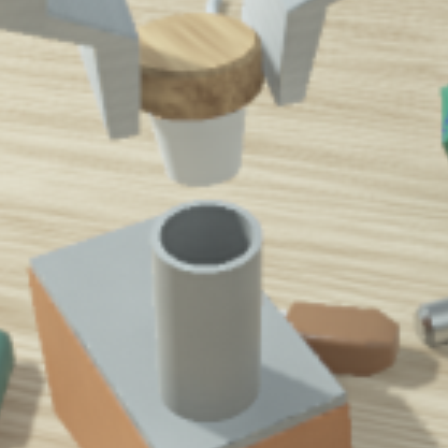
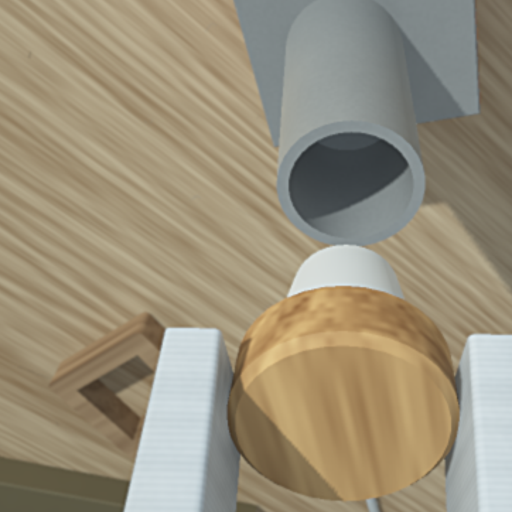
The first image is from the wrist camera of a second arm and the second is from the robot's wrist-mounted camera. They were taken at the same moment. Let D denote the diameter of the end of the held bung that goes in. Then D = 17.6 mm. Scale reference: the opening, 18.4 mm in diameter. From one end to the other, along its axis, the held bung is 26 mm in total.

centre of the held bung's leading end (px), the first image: (203, 167)
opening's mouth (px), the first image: (207, 234)
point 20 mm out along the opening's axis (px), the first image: (205, 154)
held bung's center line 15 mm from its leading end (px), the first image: (196, 96)
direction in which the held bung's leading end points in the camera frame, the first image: [-0.01, 0.84, 0.55]
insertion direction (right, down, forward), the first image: [-0.10, 0.77, 0.64]
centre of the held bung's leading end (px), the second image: (346, 290)
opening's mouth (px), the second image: (351, 188)
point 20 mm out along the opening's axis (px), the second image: (355, 278)
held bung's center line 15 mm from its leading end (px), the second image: (344, 362)
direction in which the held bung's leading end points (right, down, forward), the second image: [-0.01, -0.64, 0.77]
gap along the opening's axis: 19.3 mm
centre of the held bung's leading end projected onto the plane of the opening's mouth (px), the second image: (343, 203)
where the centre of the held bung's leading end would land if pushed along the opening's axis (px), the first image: (205, 244)

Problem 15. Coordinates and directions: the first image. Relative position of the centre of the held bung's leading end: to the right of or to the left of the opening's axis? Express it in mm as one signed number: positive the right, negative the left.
-0.3

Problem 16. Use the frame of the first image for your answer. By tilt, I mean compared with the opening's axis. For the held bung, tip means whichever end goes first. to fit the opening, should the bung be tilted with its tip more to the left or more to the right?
left

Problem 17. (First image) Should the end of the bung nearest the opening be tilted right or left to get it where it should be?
left

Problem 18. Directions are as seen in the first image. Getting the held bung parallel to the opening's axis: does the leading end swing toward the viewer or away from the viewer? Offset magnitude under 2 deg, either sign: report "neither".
away

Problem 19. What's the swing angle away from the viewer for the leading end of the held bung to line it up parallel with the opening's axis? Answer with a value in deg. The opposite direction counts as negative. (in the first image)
7

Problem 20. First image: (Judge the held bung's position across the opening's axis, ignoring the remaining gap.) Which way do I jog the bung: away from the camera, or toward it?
away

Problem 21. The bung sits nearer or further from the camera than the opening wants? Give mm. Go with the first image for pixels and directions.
Nearer, 2.9 mm.

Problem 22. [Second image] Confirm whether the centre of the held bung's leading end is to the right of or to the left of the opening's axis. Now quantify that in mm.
1.3 mm left

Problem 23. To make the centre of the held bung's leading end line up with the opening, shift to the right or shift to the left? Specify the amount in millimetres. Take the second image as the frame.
1.3 mm right
